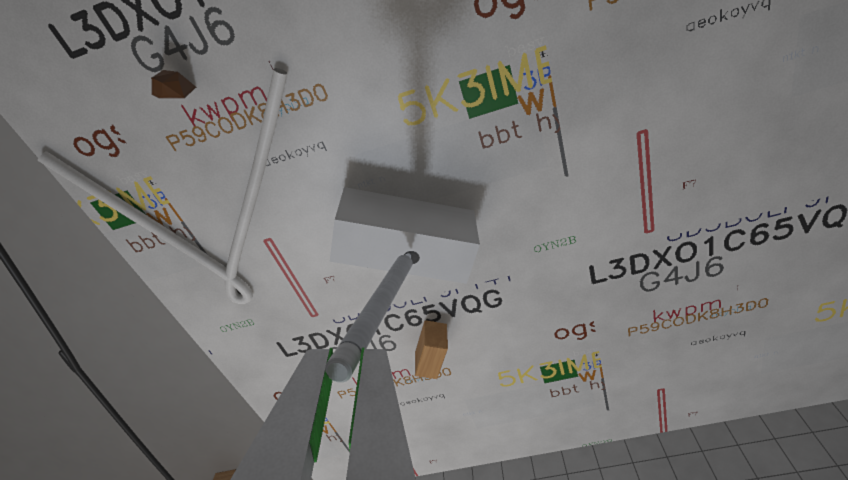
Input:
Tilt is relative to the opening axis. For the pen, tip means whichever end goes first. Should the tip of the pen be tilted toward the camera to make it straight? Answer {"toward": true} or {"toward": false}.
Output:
{"toward": true}
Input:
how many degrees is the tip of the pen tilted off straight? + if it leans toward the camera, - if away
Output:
-18°
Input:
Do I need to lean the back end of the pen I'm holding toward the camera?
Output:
No.
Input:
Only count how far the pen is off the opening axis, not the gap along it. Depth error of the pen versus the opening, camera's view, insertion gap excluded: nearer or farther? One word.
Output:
nearer
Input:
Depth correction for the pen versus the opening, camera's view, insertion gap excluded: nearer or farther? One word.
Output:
farther
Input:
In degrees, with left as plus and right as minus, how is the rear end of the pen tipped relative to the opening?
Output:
+10°
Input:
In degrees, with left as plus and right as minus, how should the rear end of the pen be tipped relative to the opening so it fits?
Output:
-10°
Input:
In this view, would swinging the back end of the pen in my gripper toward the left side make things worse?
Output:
Yes
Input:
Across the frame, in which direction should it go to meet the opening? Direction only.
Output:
right
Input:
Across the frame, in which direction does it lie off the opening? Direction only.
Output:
left
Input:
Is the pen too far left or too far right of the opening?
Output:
left
